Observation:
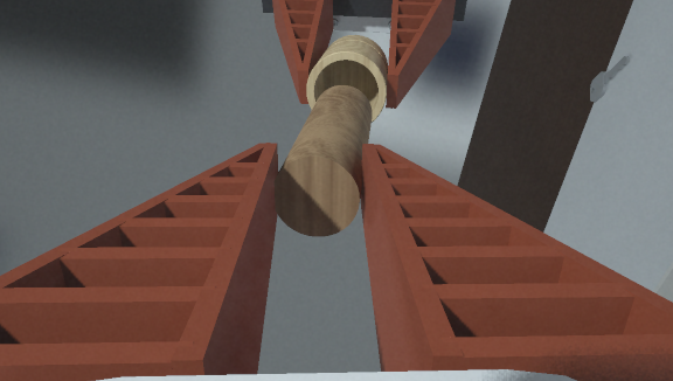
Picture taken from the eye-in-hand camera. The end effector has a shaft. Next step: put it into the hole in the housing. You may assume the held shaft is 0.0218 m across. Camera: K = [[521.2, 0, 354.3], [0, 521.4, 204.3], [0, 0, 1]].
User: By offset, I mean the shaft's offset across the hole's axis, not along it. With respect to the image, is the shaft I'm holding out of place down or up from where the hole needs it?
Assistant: down
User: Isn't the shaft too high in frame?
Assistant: No
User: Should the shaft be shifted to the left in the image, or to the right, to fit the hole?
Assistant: It should be shifted to the left.
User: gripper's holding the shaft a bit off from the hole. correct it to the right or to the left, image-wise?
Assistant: to the left
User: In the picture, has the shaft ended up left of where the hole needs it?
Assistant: No
